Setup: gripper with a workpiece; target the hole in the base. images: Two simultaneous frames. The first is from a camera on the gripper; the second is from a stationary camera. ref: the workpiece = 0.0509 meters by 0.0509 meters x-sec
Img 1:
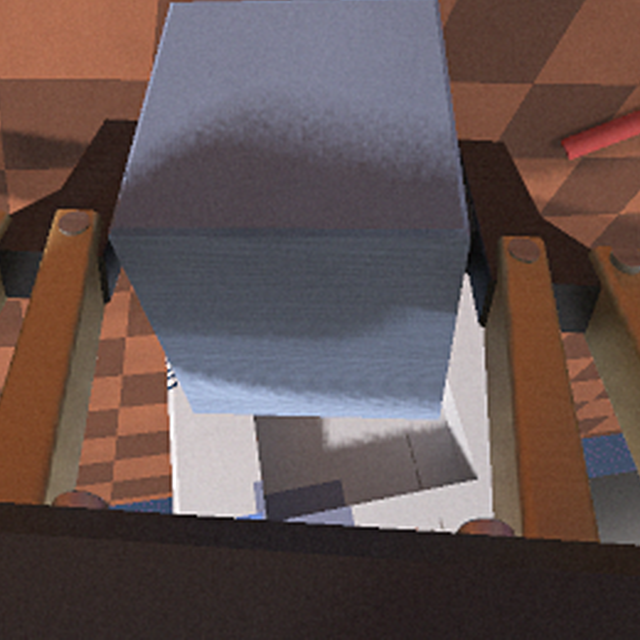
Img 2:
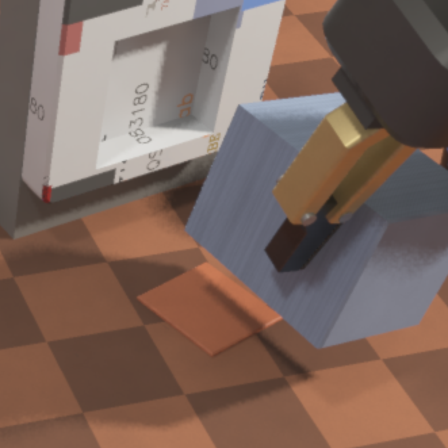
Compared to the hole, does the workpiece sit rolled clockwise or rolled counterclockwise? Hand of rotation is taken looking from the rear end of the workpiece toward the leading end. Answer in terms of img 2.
clockwise
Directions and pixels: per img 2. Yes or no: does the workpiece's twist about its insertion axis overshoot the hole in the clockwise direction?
Yes
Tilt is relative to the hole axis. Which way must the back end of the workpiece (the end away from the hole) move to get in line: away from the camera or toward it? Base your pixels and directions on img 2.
Toward it
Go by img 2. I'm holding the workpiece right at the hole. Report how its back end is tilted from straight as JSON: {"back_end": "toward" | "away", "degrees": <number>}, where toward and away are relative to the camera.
{"back_end": "away", "degrees": 4}
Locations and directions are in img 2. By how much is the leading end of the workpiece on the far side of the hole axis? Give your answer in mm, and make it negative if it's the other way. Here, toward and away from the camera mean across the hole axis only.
9.4
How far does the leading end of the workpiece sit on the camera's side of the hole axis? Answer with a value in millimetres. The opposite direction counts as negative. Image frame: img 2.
-9.4
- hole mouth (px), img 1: (350, 389)
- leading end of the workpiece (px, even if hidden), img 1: (318, 301)
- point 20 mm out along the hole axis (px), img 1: (353, 360)
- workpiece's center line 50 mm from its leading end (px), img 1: (303, 174)
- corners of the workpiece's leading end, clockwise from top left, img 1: (227, 210), (417, 211), (434, 416), (199, 410)
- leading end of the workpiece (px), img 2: (260, 160)
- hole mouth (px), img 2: (166, 89)
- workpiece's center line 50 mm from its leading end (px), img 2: (358, 239)
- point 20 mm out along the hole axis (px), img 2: (198, 116)
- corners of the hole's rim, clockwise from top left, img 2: (114, 41), (240, 5), (213, 132), (95, 169)
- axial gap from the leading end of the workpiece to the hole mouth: 46.9 mm
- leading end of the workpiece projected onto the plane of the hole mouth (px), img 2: (183, 94)
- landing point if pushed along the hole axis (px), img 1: (316, 377)
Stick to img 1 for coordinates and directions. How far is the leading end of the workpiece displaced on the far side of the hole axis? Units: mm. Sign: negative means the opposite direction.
2.2
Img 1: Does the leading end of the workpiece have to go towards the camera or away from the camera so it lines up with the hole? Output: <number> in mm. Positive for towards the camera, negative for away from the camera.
2.2
